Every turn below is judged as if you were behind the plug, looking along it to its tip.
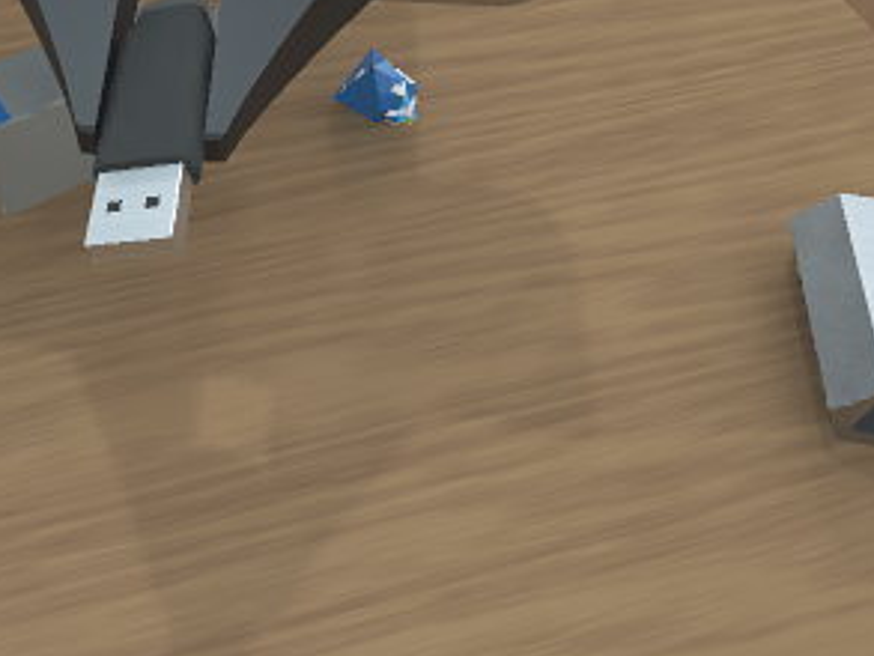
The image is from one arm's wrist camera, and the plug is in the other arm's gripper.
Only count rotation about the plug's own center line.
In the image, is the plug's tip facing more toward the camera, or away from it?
toward
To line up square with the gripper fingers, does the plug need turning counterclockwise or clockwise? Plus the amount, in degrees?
17° counterclockwise
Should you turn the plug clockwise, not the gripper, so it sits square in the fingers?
no
